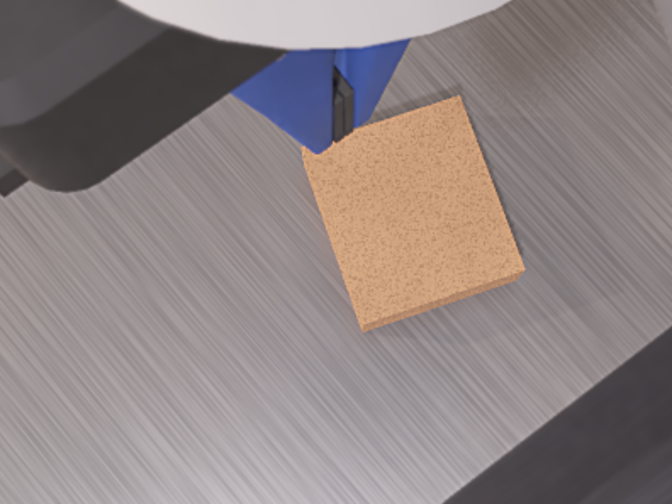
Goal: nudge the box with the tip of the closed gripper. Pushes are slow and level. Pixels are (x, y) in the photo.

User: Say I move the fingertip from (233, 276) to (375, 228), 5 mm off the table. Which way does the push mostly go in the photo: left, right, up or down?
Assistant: right

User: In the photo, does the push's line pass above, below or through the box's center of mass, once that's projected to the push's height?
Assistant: Through it

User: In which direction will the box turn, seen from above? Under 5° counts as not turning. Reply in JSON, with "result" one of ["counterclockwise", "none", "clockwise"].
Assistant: {"result": "none"}
